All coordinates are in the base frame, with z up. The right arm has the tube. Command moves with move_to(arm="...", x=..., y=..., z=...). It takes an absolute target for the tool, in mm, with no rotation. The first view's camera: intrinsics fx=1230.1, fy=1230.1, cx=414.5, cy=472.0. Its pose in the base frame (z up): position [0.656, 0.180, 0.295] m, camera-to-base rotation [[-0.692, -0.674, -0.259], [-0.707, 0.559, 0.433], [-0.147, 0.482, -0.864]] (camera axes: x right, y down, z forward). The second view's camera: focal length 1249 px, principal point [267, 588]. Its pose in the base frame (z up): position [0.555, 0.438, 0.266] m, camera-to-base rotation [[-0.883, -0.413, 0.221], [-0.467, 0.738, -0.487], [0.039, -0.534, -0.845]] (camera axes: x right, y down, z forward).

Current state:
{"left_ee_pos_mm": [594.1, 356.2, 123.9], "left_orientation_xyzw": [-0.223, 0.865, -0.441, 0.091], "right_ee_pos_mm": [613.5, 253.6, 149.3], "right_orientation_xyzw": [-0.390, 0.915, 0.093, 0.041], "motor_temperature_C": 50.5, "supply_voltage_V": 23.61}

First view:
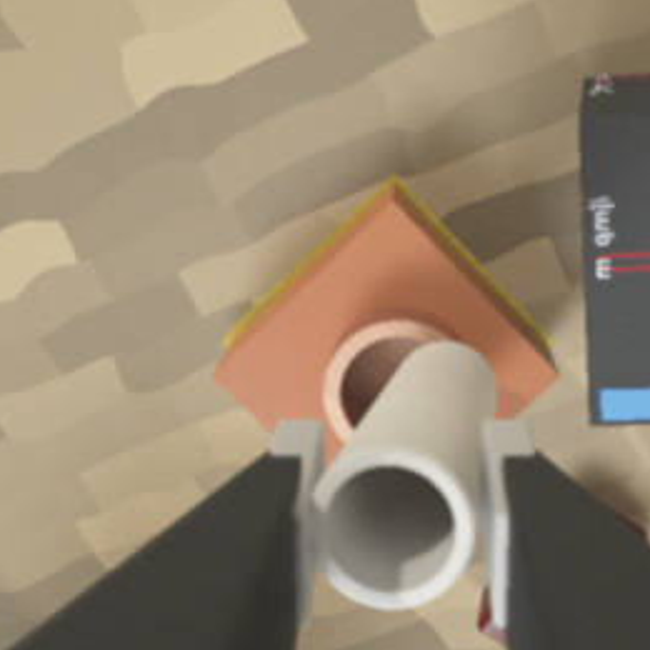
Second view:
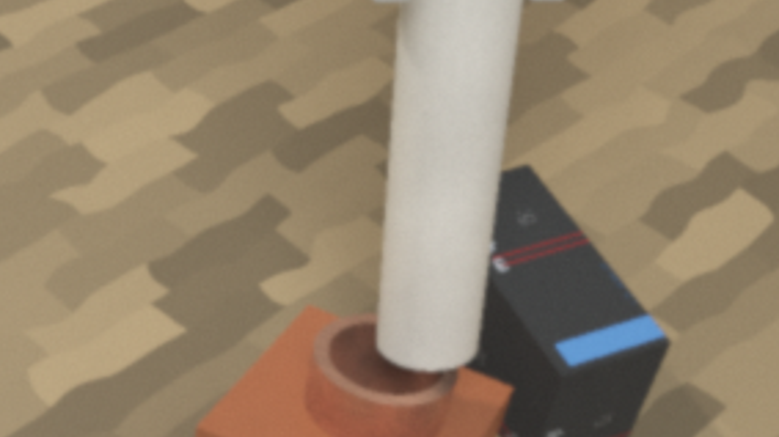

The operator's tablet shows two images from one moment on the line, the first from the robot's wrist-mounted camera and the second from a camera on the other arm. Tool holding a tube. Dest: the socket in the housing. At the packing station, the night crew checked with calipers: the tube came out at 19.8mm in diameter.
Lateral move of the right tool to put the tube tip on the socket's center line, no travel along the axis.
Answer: move_to(arm="right", x=618.9, y=260.4, z=150.7)

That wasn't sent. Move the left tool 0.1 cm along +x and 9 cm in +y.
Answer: move_to(arm="left", x=595.1, y=446.2, z=123.9)
